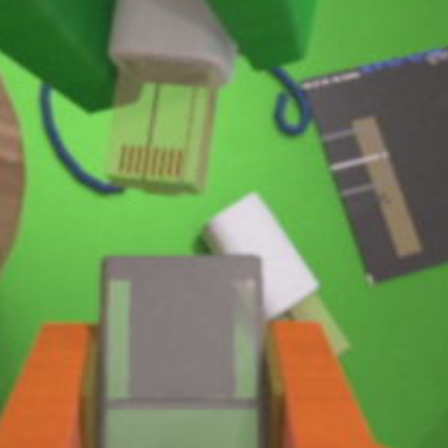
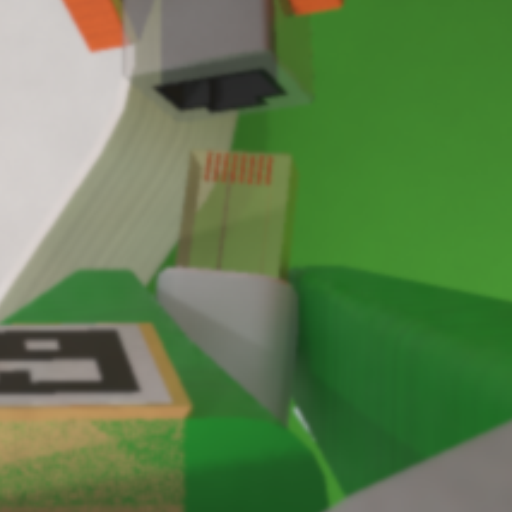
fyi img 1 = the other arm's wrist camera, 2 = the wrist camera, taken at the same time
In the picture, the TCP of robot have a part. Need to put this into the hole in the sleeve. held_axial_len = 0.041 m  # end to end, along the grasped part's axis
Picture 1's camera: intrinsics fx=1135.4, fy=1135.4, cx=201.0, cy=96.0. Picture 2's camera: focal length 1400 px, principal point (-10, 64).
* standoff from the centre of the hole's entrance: 10 mm
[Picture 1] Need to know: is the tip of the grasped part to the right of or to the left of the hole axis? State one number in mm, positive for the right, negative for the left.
-3
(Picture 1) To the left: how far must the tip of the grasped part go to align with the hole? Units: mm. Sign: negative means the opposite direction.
-3
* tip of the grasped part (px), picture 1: (153, 185)
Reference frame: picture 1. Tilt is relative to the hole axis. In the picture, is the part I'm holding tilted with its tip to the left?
Yes
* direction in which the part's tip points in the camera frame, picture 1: [-0.13, 0.95, -0.29]
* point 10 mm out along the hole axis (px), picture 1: (181, 188)
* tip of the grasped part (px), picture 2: (245, 159)
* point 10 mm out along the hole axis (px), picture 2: (222, 168)
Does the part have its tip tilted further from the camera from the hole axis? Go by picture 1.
yes
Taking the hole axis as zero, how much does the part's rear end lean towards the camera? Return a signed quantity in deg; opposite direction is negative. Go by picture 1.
2
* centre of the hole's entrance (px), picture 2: (220, 90)
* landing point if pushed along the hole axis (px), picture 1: (152, 266)
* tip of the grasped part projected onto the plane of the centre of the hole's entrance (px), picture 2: (242, 81)
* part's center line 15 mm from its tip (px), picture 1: (170, 70)
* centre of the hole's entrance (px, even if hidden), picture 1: (181, 268)
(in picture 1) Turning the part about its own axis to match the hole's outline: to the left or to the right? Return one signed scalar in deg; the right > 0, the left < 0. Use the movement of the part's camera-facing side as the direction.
11
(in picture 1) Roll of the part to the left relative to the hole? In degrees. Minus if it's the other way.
11
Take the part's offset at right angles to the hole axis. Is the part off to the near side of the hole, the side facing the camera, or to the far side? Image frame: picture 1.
near
